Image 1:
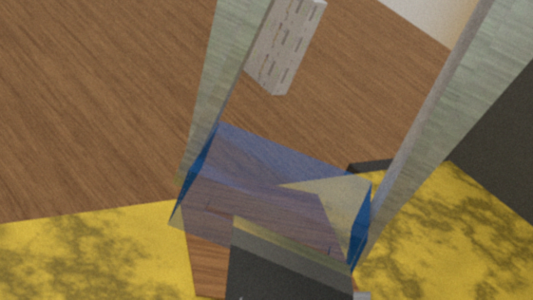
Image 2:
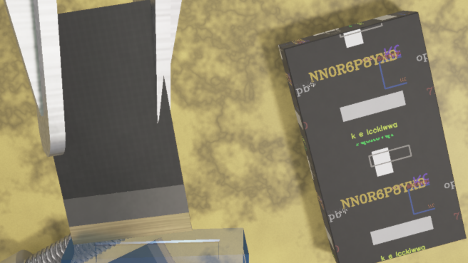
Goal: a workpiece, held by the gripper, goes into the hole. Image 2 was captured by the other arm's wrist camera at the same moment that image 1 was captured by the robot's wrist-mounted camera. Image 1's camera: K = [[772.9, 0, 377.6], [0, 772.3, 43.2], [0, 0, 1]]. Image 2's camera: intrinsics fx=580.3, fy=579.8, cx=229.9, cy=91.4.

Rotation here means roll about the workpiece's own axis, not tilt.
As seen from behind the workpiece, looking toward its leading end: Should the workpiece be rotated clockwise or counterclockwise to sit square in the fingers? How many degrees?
counterclockwise, 32°
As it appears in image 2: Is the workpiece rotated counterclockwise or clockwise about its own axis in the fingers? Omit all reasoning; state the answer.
clockwise
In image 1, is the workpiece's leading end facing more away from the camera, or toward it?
away
